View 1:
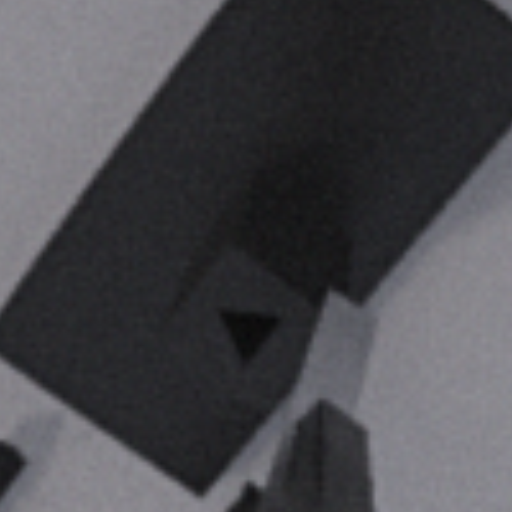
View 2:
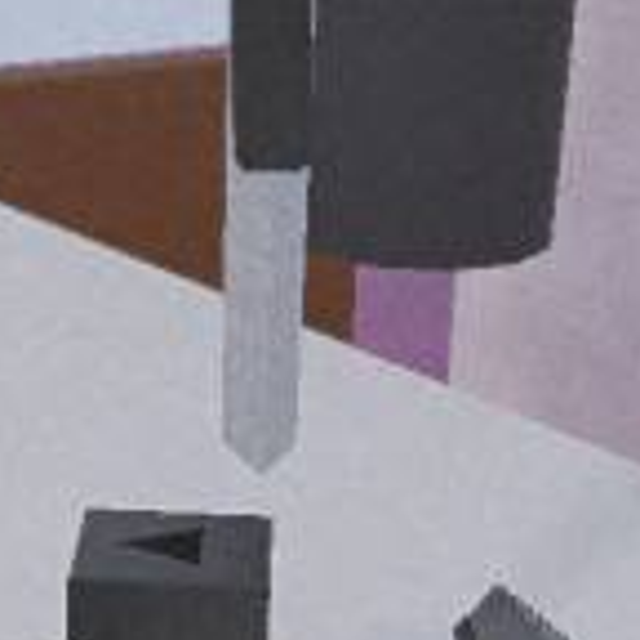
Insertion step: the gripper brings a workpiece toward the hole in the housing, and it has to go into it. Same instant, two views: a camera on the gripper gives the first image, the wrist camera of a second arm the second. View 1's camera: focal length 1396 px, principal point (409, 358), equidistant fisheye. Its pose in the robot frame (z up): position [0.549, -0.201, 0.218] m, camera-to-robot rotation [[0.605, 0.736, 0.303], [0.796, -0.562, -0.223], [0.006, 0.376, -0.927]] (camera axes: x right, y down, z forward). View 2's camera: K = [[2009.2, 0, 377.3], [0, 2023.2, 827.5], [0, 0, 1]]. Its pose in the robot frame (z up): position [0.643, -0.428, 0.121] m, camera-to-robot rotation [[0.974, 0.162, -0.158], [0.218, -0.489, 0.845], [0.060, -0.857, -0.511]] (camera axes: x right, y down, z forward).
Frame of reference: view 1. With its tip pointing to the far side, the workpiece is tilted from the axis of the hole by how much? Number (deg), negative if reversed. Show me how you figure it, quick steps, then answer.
If it were straight, the workpiece would be seen about 20° from end-on
It's seen about 30° from end-on
Its tail end leans 30 - 20 = 10° to the far side, so its tip points to the near side
=> -10
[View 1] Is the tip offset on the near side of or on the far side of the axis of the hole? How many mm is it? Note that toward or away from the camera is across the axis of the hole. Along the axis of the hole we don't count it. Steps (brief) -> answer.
View 1: tip at (346, 315), hole at (249, 331)
View 2: tip at (260, 456), hole at (174, 545)
Let g be the gap along the axis, d the offset away from view 1's camera, and s the offset to the right in view 1
s ≈ 12.1 mm
In view 1 it looks -5.3 mm out along the axis: 0.37 g + 0.92 d - 0.08 s = -5.3
In view 2 it looks 8.9 mm out along the axis: 0.92 g - 0.36 d + 0.16 s = 8.9
Solving: g = 4.9 mm, d = -6.7 mm
=> near side, 6.7 mm
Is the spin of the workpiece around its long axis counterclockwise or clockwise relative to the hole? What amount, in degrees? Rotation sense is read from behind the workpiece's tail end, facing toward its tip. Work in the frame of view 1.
clockwise, 24 degrees
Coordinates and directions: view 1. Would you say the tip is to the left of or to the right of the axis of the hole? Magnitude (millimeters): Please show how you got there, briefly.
Tip at (346, 315), hole at (249, 331)
Gap along the axis ≈ 5.0 mm
Pushed straight in, it lands at (347, 302)
Its miss has a component of 91.4 px right
Scale that way ≈ 7.55 px/mm
Offset = 91.4 / 7.55 = 12.1 mm
=> right, 12.1 mm
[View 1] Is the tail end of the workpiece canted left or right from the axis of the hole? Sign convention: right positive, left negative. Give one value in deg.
-4
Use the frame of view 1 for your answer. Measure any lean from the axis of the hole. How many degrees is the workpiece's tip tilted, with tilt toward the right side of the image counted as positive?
4°
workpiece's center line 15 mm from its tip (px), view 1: (328, 375)
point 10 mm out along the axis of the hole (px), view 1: (241, 359)
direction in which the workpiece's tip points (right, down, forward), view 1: [0.10, -0.50, 0.86]
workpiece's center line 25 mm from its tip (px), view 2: (268, 215)
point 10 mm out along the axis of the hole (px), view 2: (175, 444)
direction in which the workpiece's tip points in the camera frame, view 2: [-0.07, 0.75, 0.66]
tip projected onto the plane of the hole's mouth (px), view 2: (258, 503)
